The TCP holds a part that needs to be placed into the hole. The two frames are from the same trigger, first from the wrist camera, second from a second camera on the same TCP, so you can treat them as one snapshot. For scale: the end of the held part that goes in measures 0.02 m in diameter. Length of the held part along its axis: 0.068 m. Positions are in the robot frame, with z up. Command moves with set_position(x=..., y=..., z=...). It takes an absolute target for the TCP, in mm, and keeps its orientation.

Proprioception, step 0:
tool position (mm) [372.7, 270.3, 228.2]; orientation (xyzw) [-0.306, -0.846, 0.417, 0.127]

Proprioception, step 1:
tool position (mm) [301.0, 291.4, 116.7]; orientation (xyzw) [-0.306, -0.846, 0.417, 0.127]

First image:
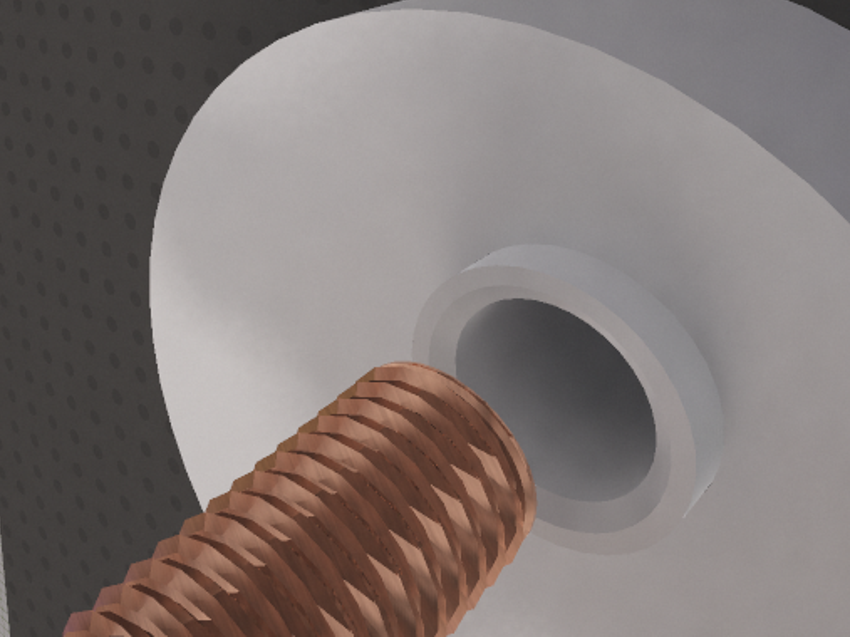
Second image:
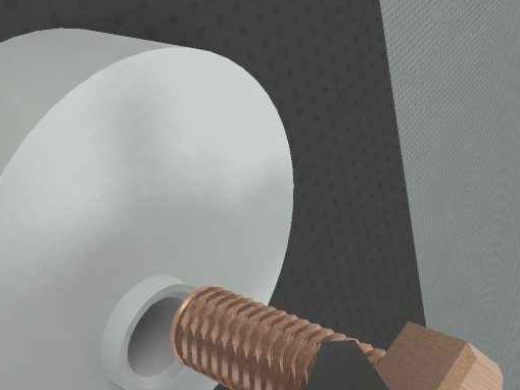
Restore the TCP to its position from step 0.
set_position(x=372.7, y=270.3, z=228.2)

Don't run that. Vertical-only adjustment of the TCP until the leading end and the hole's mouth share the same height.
set_position(x=301.0, y=291.4, z=109.0)
